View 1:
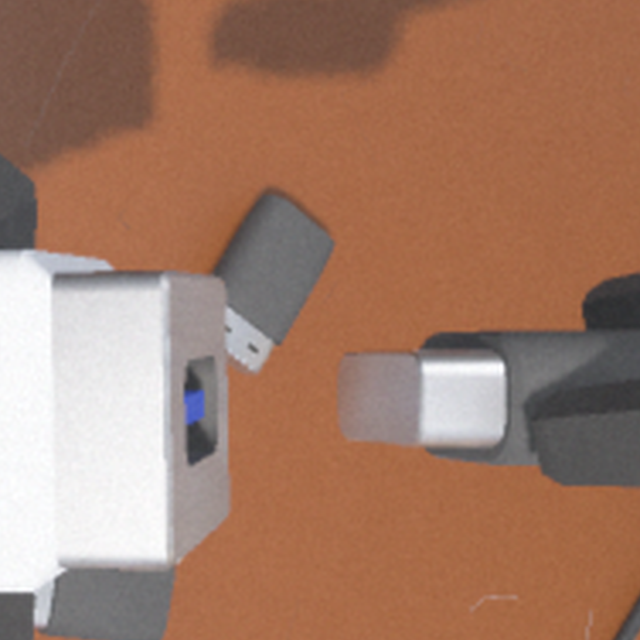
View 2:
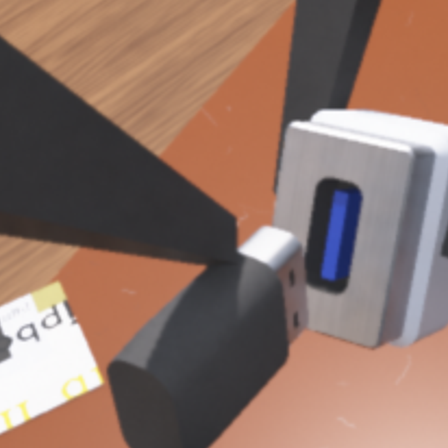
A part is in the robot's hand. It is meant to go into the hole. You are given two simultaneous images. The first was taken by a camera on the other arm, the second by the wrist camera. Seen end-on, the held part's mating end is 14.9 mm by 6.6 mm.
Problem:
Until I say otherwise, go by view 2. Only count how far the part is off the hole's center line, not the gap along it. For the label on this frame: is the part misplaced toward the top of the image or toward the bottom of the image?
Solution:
Bottom
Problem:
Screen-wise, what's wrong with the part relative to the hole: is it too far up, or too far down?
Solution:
It's too far down on the screen.
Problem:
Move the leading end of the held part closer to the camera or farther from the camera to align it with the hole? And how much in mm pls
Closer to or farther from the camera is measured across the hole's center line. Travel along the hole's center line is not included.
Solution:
1.3 mm closer
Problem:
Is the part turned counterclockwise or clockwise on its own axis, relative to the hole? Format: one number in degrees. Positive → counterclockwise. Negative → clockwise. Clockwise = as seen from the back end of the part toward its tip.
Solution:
-2
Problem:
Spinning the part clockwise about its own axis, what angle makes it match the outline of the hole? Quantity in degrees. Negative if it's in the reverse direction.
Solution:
-2
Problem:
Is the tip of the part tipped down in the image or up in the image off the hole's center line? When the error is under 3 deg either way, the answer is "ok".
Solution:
Up
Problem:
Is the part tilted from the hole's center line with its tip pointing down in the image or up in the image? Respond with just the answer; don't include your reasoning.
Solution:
Up
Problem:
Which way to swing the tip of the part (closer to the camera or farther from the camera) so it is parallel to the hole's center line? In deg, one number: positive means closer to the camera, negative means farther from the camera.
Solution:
-14
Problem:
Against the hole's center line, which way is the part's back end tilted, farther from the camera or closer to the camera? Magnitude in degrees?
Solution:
14 deg farther
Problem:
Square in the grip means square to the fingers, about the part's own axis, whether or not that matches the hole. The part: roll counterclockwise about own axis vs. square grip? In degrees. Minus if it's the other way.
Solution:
-24
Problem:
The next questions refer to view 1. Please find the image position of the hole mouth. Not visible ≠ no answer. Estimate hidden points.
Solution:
(202, 408)
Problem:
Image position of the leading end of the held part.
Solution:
(376, 397)
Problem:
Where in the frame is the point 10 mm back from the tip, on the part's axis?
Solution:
(501, 396)
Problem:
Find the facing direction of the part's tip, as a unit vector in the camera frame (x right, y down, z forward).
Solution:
[-0.96, 0.00, -0.28]
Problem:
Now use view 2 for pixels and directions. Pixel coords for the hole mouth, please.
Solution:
(331, 236)
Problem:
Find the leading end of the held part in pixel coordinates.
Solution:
(284, 278)
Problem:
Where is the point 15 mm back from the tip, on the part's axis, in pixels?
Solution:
(215, 349)
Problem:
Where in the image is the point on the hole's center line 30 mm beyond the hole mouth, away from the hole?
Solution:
(203, 266)
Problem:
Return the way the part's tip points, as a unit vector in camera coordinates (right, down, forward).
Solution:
[0.52, -0.57, 0.63]
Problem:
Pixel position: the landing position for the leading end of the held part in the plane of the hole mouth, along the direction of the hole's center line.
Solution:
(330, 265)
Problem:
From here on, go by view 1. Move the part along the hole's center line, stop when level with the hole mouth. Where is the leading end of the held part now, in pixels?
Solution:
(210, 398)
